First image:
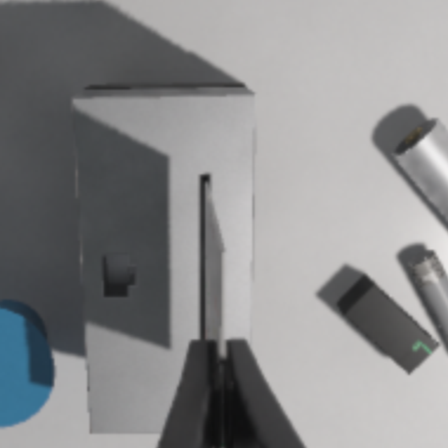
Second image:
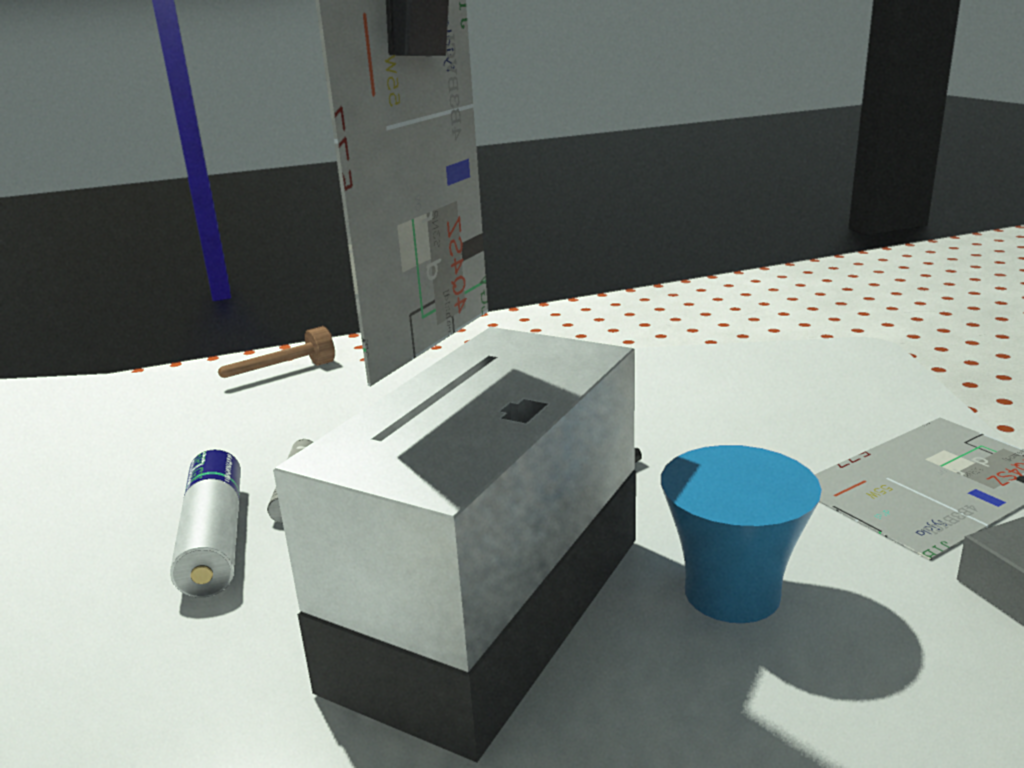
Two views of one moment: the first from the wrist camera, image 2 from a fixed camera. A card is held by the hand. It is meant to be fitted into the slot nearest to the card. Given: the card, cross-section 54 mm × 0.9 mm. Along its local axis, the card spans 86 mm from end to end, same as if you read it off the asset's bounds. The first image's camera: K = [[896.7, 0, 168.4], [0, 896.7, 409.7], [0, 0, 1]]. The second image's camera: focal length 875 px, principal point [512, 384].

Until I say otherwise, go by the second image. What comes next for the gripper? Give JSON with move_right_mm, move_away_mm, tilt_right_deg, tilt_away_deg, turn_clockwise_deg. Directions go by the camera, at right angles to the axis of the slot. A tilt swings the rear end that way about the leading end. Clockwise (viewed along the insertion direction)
{"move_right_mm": 0.5, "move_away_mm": 0.7, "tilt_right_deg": 0, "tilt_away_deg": 0, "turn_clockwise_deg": 0}
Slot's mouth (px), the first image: [204, 274]
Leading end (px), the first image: [206, 283]
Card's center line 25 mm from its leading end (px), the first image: [209, 308]
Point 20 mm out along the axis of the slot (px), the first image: [207, 292]
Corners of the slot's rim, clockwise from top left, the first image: [198, 173], [210, 173], [210, 367], [199, 367]
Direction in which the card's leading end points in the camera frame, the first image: [0.01, -0.37, 0.93]
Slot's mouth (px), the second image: [440, 394]
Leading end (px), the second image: [433, 346]
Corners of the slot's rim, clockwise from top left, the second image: [370, 439], [488, 355], [498, 357], [381, 441]
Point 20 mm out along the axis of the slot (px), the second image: [433, 323]
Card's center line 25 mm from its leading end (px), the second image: [424, 252]
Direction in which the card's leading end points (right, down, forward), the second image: [0.05, 0.91, 0.41]
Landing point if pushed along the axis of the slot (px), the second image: [438, 395]
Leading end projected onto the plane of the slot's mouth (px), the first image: [204, 271]

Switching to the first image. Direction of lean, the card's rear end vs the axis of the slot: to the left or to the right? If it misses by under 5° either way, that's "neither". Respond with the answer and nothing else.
neither
